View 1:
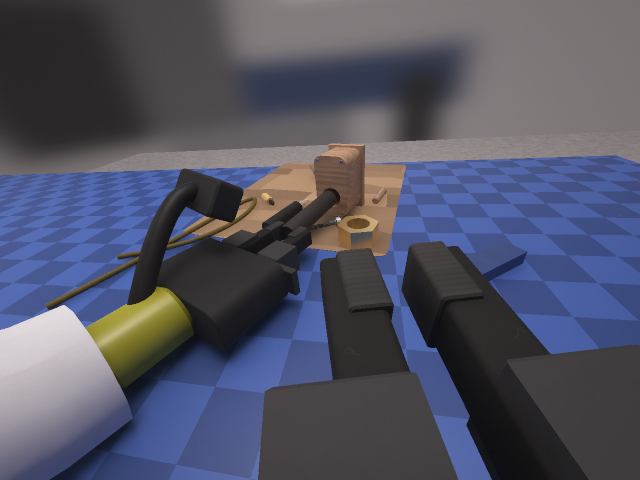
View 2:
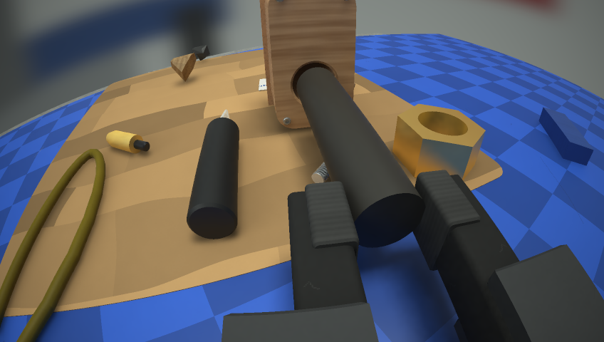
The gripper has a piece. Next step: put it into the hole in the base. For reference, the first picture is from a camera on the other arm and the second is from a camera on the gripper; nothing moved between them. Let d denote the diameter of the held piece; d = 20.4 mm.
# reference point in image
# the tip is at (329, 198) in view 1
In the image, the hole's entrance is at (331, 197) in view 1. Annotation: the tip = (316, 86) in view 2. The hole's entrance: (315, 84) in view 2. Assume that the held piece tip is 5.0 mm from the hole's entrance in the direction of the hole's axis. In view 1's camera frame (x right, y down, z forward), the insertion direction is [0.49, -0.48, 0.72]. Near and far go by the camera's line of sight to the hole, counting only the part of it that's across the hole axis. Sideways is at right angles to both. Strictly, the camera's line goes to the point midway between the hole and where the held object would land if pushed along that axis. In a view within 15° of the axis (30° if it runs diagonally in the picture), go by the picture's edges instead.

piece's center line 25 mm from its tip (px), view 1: (319, 207)
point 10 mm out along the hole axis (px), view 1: (327, 200)
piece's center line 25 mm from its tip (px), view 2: (328, 107)
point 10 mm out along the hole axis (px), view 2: (319, 91)
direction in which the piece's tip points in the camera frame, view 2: [-0.18, -0.62, 0.77]
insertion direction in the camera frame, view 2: [-0.18, -0.58, 0.79]
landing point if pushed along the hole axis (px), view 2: (314, 83)
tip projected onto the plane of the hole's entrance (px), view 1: (331, 196)

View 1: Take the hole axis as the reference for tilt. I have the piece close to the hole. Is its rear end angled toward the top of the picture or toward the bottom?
Bottom

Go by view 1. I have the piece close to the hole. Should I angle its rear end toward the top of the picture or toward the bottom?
Top

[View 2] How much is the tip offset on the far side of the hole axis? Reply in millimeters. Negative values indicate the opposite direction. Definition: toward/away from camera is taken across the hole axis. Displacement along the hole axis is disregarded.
-1

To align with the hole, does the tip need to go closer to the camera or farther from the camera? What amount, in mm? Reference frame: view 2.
1 mm farther

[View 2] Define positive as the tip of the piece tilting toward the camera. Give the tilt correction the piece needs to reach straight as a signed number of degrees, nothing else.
-2

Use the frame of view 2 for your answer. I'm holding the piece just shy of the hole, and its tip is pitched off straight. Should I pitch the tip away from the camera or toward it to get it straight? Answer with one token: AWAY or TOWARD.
AWAY
